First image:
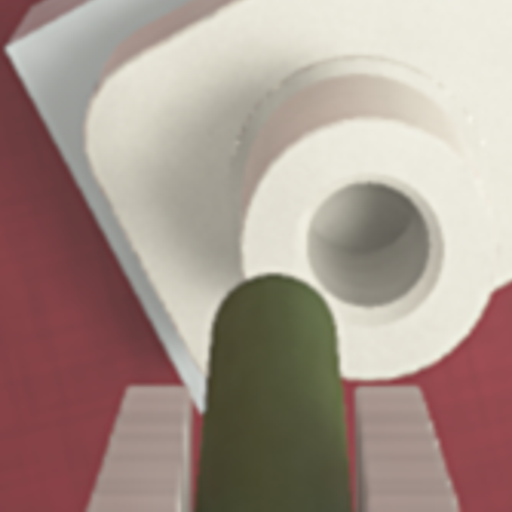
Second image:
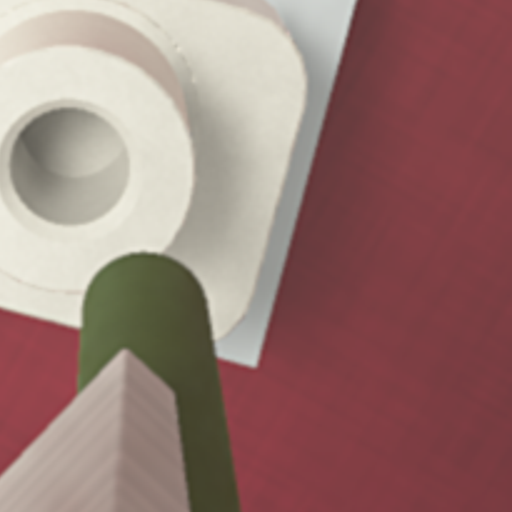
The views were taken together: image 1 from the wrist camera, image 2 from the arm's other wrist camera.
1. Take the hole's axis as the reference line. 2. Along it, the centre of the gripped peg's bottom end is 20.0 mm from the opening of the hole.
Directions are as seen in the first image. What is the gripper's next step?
Shift the gripped peg 11.6 mm right. Then push it straight in.
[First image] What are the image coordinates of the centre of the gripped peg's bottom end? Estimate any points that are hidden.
(274, 330)
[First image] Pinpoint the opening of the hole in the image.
(368, 249)
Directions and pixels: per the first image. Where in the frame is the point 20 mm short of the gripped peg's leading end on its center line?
(273, 426)
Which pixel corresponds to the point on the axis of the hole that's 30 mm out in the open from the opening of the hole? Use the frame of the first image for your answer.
(386, 367)
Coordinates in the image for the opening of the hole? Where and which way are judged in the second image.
(69, 171)
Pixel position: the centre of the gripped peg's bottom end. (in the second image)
(144, 306)
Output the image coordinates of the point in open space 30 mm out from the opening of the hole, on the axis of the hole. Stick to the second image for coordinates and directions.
(58, 281)
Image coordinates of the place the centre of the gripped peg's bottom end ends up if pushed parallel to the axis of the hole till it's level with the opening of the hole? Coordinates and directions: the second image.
(140, 229)
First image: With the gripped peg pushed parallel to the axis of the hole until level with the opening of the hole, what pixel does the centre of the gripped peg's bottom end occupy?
(274, 256)
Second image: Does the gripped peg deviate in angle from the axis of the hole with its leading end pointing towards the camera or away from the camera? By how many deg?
0°
